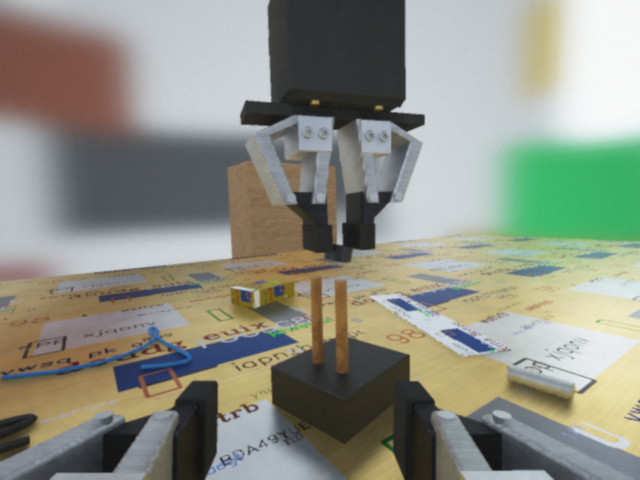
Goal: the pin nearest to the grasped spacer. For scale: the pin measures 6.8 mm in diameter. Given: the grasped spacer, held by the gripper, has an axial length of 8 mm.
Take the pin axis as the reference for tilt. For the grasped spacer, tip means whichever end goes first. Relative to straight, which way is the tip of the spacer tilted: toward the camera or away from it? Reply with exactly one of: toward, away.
toward
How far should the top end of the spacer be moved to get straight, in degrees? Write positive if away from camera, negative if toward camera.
-3°
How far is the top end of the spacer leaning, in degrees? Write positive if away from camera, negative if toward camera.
+3°
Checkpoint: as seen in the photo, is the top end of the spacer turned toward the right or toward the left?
right
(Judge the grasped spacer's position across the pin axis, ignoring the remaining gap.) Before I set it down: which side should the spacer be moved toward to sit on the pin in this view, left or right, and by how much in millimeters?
Right, 1.6 millimeters
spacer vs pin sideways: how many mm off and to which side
1.6 mm, left
